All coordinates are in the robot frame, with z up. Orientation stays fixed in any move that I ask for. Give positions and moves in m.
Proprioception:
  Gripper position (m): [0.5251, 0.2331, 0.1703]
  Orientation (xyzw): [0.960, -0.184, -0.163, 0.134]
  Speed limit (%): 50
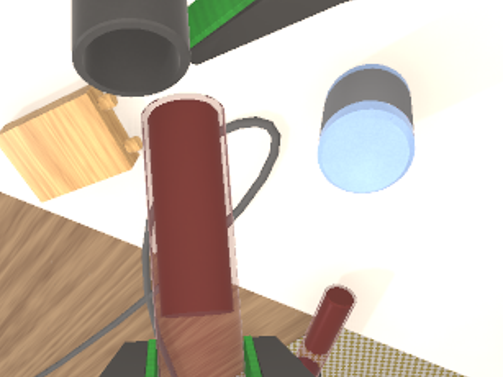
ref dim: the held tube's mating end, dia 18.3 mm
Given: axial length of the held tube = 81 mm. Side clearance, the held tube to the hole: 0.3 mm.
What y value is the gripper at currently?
0.2331 m
